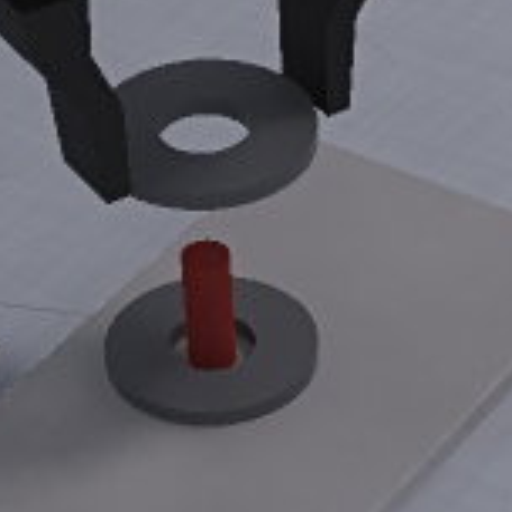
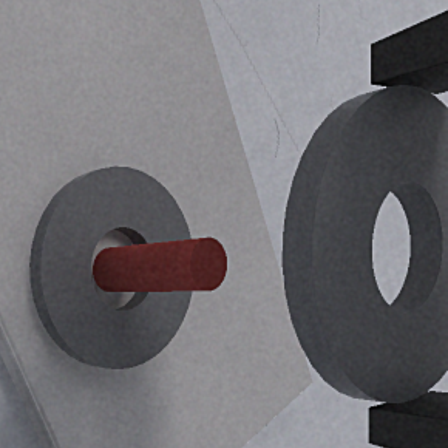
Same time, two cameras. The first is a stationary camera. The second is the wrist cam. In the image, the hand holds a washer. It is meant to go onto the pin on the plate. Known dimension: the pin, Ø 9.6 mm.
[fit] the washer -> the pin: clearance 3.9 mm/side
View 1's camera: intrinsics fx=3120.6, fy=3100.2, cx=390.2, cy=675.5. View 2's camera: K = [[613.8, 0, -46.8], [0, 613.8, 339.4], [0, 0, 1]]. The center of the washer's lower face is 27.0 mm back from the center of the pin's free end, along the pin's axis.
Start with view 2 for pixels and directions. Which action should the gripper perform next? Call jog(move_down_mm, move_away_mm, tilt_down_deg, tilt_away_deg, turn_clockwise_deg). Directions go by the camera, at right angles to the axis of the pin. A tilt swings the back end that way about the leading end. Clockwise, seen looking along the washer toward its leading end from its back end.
jog(0.7, -1.5, 0, 0, 0)
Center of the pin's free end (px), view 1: [205, 255]
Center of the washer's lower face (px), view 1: [204, 142]
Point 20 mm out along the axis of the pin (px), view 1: [199, 170]
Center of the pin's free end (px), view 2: [209, 264]
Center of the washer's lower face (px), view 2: [376, 249]
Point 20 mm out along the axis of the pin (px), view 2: [320, 258]
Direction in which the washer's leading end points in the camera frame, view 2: [-0.46, -0.06, 0.88]
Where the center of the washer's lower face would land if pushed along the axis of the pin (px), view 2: [215, 259]
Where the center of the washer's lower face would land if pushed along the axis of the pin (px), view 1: [212, 257]
